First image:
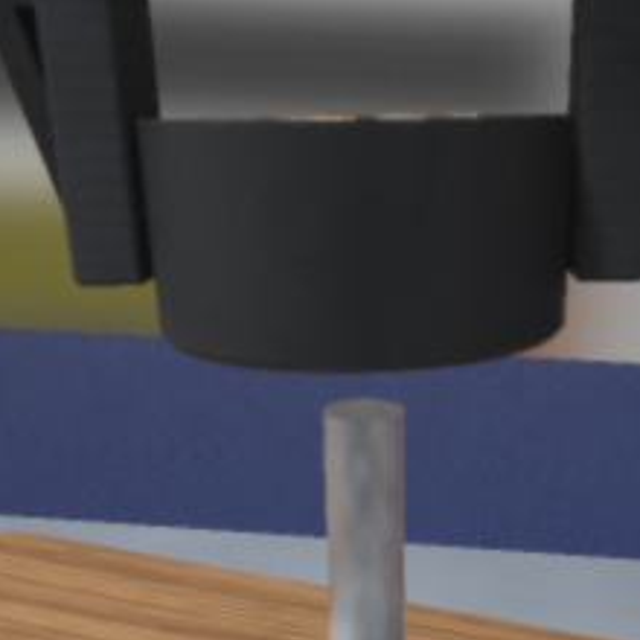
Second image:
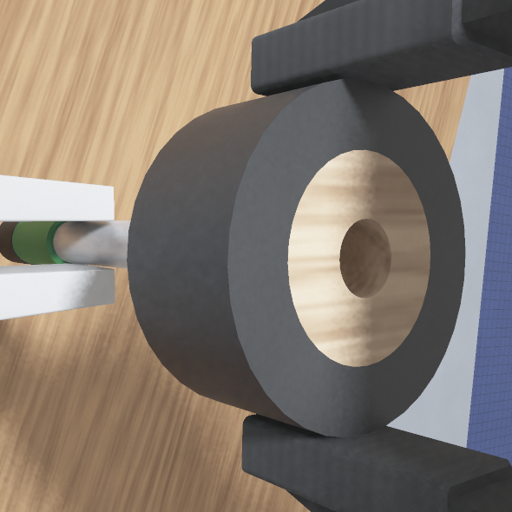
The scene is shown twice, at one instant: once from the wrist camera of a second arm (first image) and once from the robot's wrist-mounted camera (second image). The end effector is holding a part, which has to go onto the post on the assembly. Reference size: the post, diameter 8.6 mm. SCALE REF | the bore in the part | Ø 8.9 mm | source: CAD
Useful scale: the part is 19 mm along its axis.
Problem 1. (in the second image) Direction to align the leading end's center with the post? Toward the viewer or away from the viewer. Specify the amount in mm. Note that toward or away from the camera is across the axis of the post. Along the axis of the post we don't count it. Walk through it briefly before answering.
The second image: leading end at x=253, y=254, post at x=223, y=250
The first image: leading end at x=363, y=328, post at x=364, y=409
Let g be the gap along the axis, d the offset away from the second image's camera, and s the offset downward in the second image
s ≈ 0.3 mm
In the second image it looks 4.1 mm out along the axis: 0.62 g + 0.79 d = 4.1
In the first image it looks 8.1 mm out along the axis: 0.96 g + 0.27 d - 0.03 s = 8.1
Solving: g = 9.0 mm, d = -1.8 mm
Answer: away, 1.8 mm
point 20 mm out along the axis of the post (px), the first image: x=360, y=210
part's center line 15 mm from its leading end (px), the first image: x=358, y=168
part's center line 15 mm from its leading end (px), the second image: x=336, y=257
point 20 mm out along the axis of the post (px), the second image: x=322, y=255
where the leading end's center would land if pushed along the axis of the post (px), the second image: x=213, y=252
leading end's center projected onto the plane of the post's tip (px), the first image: x=365, y=414
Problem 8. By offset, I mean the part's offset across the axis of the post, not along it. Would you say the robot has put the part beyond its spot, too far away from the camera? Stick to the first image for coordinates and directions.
No
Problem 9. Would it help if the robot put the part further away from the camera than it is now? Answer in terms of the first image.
Yes
